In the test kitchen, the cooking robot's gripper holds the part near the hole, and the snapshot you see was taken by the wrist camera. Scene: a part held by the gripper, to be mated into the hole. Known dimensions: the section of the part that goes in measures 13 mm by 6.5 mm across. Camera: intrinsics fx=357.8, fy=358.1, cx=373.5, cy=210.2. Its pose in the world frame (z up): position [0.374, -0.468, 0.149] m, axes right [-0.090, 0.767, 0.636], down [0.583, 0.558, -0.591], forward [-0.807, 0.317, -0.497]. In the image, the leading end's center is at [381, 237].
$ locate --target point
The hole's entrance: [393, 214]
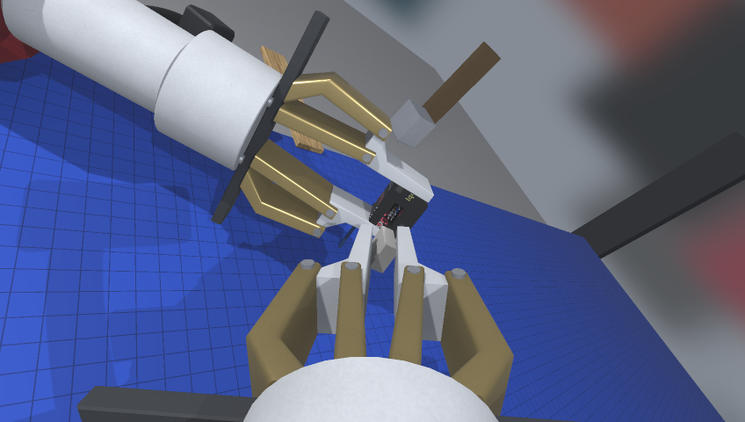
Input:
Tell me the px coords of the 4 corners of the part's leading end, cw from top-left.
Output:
[382, 225], [393, 230], [379, 249], [368, 244]
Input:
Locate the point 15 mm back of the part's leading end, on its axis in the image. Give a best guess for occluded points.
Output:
[383, 256]
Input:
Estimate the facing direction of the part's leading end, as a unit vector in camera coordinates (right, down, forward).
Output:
[-0.07, -0.50, 0.86]
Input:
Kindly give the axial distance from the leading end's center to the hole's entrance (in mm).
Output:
30 mm
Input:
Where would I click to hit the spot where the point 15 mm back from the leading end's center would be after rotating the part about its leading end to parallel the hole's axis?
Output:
[378, 253]
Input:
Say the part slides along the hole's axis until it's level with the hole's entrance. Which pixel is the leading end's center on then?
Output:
[385, 213]
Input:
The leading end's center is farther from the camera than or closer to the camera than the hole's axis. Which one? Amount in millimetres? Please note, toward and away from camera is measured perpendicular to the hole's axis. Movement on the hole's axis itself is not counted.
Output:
0 mm
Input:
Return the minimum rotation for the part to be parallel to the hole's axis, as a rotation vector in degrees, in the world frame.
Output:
[2, 1, -11]
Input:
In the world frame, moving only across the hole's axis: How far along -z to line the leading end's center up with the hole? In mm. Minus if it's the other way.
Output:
-2
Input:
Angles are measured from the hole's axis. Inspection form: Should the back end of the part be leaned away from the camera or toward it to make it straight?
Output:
The back end should be leaned 6° toward the camera.
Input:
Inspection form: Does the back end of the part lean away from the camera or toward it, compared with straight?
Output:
The back end leans 6° away from the camera.
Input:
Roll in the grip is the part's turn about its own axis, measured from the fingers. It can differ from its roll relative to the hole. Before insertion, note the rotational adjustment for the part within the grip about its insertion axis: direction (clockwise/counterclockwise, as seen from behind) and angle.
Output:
Counterclockwise, 29°
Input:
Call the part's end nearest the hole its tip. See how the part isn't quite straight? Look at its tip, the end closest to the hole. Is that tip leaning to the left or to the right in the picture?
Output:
Left
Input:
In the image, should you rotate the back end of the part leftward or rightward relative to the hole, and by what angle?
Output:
Leftward, 10°
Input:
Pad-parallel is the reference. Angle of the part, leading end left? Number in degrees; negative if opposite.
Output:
+7
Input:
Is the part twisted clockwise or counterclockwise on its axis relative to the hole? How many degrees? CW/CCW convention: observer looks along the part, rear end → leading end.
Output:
Counterclockwise, 2 degrees
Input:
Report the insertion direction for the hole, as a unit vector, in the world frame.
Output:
[-0.98, 0.15, -0.16]
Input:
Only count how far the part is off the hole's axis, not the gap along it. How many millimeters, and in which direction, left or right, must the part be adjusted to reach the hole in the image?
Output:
5 mm, right
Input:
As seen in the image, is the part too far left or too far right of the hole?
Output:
Too far left
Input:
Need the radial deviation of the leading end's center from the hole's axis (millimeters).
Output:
5 mm
